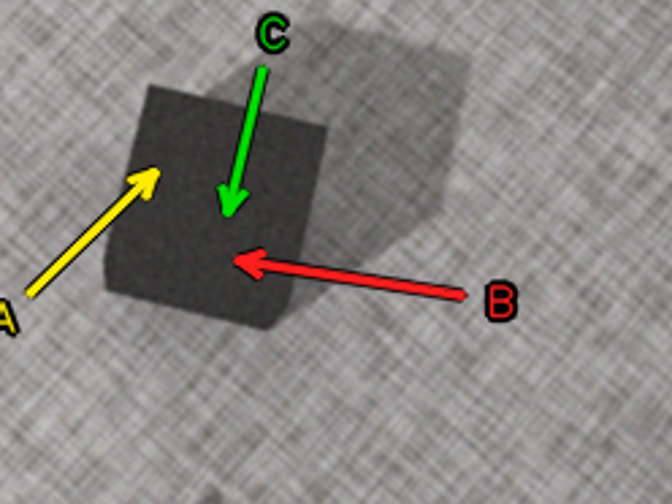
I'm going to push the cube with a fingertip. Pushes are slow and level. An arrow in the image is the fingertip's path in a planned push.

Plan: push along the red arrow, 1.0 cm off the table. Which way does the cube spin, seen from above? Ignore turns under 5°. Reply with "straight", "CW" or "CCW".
CW
